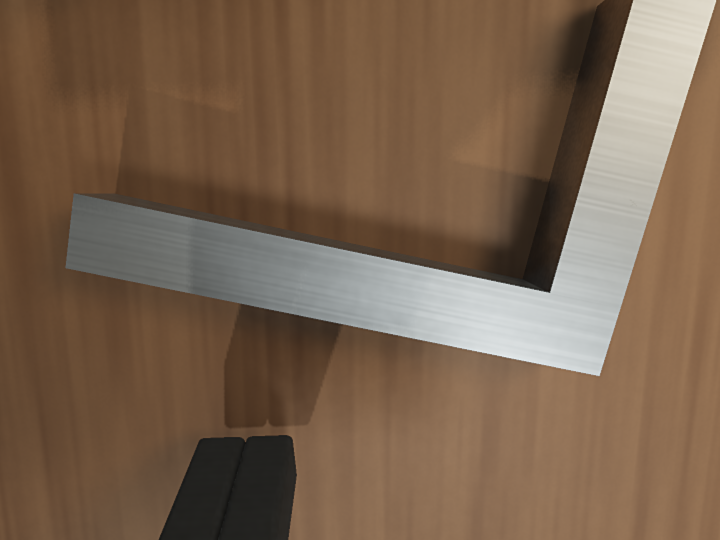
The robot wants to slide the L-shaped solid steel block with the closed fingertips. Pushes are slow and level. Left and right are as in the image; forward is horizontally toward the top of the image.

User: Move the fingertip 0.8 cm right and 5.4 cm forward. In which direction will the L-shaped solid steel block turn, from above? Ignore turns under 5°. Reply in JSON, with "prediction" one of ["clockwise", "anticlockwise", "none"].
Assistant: {"prediction": "clockwise"}
